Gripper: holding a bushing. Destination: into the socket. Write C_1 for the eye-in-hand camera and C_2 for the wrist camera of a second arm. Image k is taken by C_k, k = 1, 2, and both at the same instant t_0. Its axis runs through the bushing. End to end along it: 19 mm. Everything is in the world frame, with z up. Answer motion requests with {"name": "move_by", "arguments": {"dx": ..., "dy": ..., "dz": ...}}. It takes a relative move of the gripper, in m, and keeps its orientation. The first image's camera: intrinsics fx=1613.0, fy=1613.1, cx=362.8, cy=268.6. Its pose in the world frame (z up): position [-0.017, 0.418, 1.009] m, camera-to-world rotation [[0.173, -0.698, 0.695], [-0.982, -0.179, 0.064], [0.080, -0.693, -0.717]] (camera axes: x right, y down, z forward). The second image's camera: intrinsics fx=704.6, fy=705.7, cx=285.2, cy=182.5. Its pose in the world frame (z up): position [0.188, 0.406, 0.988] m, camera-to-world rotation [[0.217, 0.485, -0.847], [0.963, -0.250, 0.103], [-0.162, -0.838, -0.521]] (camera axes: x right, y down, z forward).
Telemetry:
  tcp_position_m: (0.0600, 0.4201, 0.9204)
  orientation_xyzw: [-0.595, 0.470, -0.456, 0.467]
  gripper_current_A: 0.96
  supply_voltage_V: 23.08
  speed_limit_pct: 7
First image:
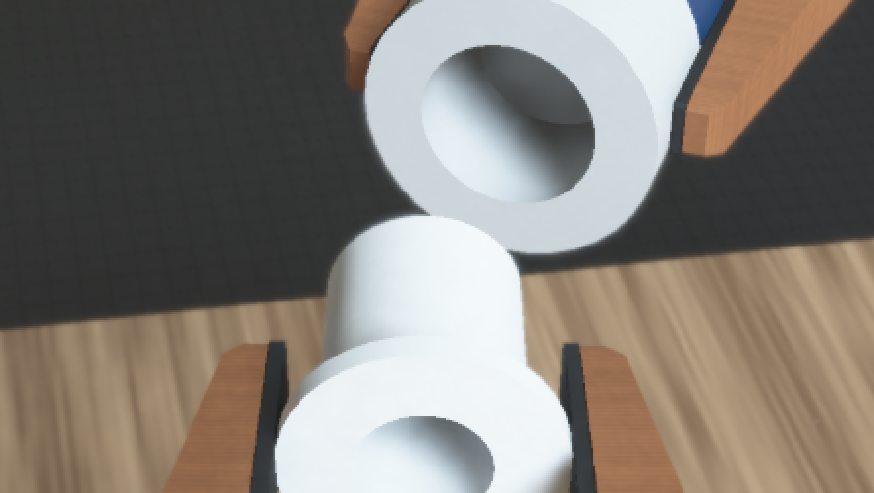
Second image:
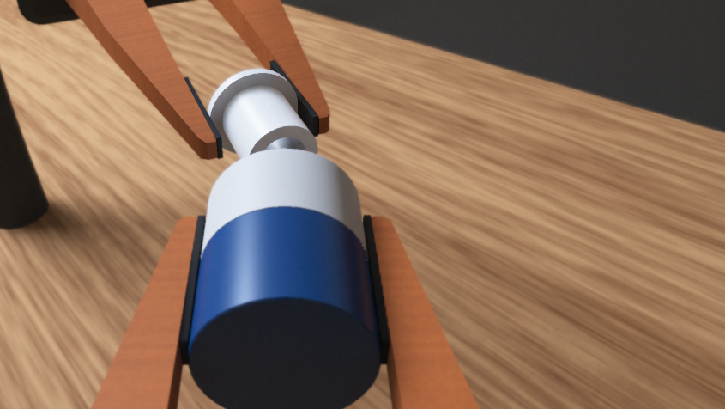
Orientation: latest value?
[-0.595, 0.470, -0.456, 0.467]

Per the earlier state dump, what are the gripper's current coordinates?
(0.0600, 0.4201, 0.9204)

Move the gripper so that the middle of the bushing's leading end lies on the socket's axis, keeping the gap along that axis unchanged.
{"name": "move_by", "arguments": {"dx": 0.0004, "dy": 0.0006, "dz": 0.0030}}
